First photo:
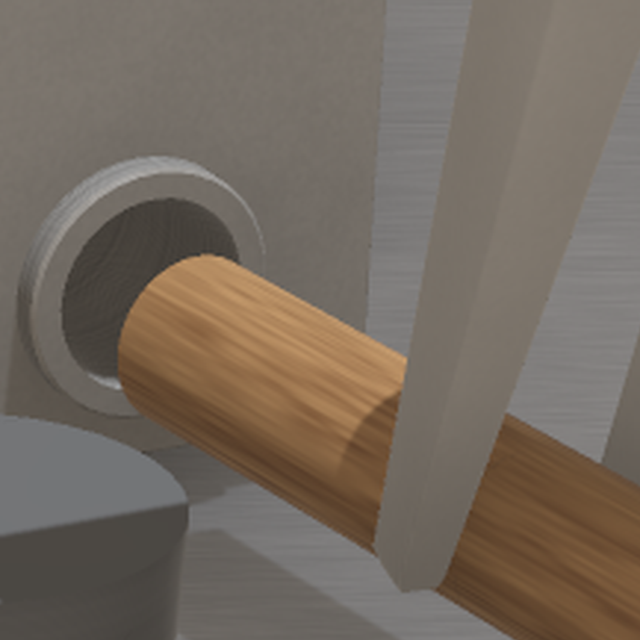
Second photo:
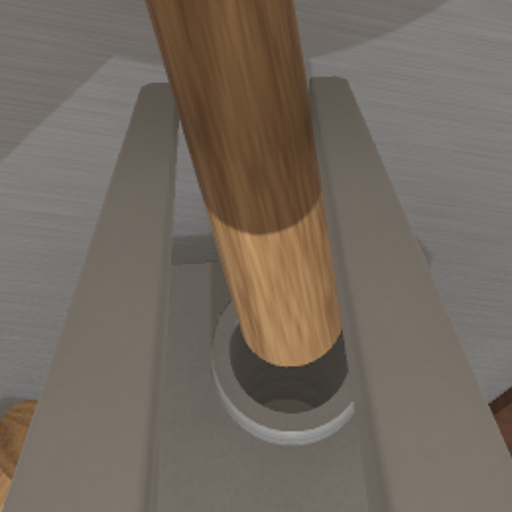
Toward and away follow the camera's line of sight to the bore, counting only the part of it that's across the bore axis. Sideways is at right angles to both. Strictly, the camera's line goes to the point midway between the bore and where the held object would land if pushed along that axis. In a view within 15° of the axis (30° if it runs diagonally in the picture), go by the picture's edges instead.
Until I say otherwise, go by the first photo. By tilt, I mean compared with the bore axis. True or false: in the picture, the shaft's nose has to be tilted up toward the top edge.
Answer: True
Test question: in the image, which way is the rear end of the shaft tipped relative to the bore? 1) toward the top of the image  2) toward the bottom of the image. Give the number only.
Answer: 1
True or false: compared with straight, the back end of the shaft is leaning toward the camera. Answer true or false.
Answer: false
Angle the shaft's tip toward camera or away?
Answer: away
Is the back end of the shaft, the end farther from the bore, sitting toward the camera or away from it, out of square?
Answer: Away from it
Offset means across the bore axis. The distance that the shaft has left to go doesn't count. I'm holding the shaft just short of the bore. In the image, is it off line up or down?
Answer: down
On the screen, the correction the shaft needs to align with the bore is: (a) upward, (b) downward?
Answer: (a) upward
